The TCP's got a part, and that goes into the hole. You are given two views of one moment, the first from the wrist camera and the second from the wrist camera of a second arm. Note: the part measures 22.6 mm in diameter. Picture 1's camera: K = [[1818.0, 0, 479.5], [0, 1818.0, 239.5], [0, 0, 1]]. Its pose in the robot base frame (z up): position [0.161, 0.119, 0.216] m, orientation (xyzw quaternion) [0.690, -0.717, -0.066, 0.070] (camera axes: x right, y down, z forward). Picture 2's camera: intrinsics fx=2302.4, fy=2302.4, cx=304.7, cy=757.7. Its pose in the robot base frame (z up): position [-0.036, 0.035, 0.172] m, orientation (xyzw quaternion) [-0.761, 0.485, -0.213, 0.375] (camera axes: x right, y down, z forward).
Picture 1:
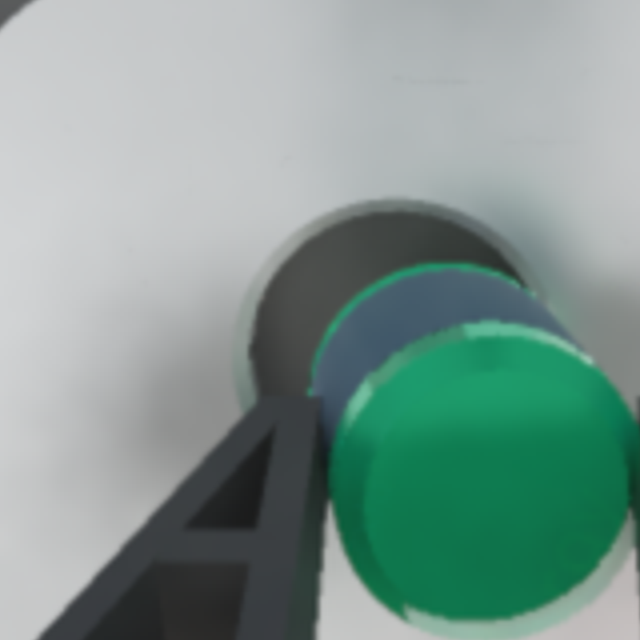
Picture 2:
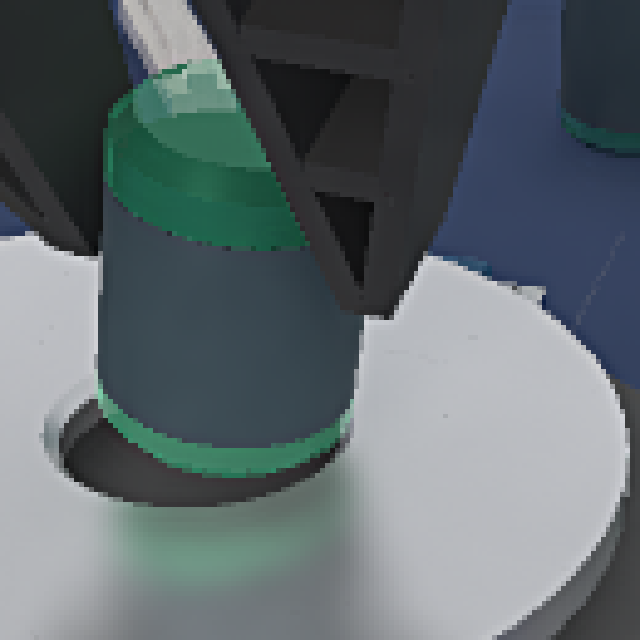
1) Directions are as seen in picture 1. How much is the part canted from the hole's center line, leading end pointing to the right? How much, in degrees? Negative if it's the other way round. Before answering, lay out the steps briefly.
Leading end at [440, 389]
20 mm back along its center line: [477, 460]
If it were straight, that would be at [436, 462]
The difference has a component of 40.5 px to the right
At about 13.5 px/mm, that's 40.5 / 13.5 = 3.0 mm
Its back end leans asin(3.0 / 20) = 9° that way, so its leading end points to the left
Answer: -9

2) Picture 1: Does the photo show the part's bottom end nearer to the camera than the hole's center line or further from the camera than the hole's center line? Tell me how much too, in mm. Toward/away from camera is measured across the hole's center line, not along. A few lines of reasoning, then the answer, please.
Picture 1: leading end at [440, 389], hole at [396, 360]
Picture 2: leading end at [223, 414], hole at [198, 422]
Let g be the gap along the axis, d the offset away from picture 1's camera, and s the offset to the right in picture 1
s ≈ 4.0 mm
In picture 1 it looks 1.9 mm out along the axis: 0.26 g + 0.96 d - 0.05 s = 1.9
In picture 2 it looks 0.6 mm out along the axis: 0.86 g - 0.4 d - 0.31 s = 0.6
Solving: g = 2.8 mm, d = 1.4 mm
Answer: Further, 1.4 mm

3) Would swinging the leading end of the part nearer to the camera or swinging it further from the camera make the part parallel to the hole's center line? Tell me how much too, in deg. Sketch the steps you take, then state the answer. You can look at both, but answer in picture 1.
Leading end at [440, 389]
20 mm back along its center line: [477, 460]
If it were straight, that would be at [436, 462]
The difference has a component of 4.9 px nearer to the camera
At about 12.95 px/mm, that's 4.9 / 12.95 = 0.4 mm
Its back end leans asin(0.4 / 20) = 1° that way, so its leading end points further from the camera
Answer: Nearer, 1°

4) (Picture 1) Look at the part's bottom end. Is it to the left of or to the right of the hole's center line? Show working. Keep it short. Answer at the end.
Leading end at [440, 389], hole at [396, 360]
Gap along the axis ≈ 2.8 mm
Pushed straight in, it lands at [440, 380]
Its miss has a component of 45.9 px to the right
Scale that way ≈ 11.61 px/mm
Offset = 45.9 / 11.61 = 4.0 mm
Answer: Right

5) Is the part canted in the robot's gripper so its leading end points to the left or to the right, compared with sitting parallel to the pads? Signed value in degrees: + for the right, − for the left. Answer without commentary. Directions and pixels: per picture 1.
-9

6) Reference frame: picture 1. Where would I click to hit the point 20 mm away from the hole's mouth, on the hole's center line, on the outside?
[386, 428]

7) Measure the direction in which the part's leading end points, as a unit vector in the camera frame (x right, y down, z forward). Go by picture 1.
[-0.16, -0.19, 0.97]

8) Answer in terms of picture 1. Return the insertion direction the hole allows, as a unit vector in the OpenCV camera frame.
[-0.01, -0.19, 0.98]

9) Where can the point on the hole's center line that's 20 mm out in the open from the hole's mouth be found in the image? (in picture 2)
[182, 218]

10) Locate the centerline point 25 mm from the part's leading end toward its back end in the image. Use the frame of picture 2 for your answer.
[245, 158]

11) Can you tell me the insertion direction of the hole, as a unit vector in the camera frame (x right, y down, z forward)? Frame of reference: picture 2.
[0.04, 0.78, 0.63]

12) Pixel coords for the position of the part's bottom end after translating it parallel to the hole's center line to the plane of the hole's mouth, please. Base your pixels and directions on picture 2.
[225, 441]

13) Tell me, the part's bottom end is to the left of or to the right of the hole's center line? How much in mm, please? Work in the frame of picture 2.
Right, 2.2 mm

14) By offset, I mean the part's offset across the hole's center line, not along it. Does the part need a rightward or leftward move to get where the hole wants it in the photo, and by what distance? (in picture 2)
Leftward, 2.2 mm
